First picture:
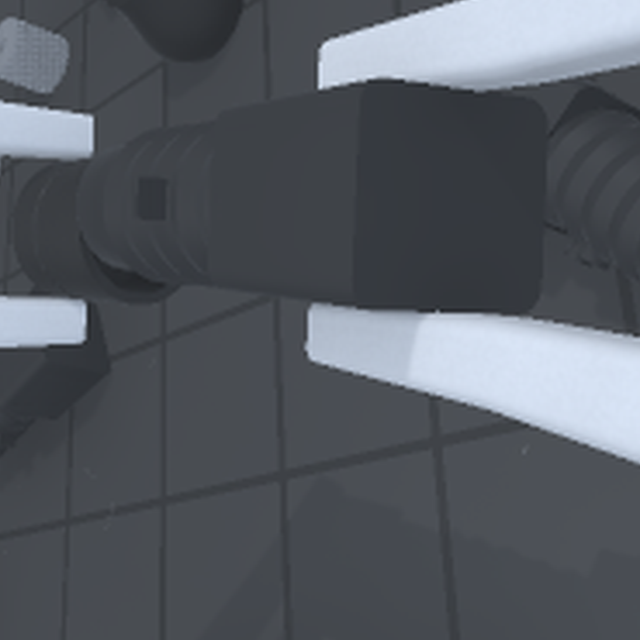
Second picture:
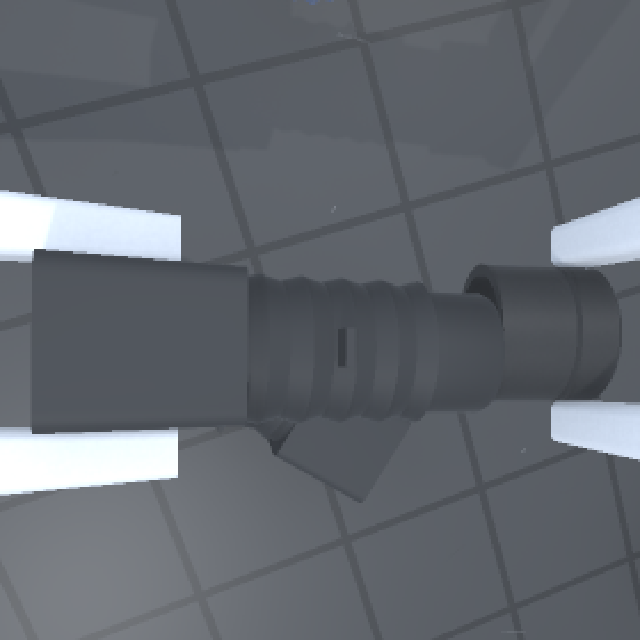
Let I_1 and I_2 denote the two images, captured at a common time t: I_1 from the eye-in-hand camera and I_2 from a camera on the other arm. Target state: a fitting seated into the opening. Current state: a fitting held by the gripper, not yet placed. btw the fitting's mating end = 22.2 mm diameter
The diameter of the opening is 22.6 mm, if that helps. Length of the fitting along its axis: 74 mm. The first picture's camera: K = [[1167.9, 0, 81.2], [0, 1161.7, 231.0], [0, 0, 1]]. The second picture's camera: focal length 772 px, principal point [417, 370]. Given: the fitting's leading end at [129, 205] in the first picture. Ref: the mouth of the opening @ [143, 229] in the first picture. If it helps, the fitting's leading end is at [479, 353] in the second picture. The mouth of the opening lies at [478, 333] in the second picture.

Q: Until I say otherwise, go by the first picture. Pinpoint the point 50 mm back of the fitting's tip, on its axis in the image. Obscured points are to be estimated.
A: [319, 202]

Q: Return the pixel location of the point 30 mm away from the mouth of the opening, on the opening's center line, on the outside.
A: [259, 230]

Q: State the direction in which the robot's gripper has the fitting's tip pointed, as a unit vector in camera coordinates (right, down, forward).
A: [-0.47, -0.01, 0.88]

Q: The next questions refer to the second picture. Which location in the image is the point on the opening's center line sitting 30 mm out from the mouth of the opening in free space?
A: [323, 331]

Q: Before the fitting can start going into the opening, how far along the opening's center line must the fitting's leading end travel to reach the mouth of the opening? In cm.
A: 0.1 cm

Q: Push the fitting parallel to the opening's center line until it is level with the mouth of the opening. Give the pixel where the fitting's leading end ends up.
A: [484, 353]

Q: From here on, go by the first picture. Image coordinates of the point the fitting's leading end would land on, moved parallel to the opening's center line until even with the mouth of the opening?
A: [126, 205]

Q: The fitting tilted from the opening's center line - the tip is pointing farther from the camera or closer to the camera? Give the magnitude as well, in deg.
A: Farther, 5.2°

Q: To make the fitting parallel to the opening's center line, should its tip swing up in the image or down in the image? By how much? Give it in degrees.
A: Down, 0.3°

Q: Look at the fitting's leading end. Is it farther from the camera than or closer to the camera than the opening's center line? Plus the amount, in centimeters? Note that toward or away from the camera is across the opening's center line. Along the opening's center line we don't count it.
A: Closer, 0.3 cm

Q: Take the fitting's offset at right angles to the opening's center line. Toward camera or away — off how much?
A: 3 mm toward the camera.

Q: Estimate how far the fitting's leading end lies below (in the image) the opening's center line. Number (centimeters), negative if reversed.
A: -0.4
